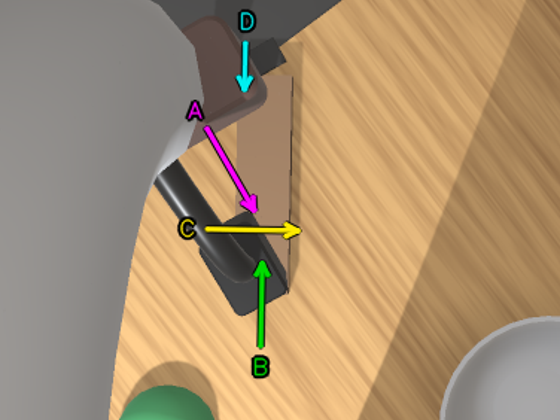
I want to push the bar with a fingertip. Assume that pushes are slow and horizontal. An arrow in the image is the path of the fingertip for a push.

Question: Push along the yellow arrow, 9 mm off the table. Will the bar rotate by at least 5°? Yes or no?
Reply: Yes
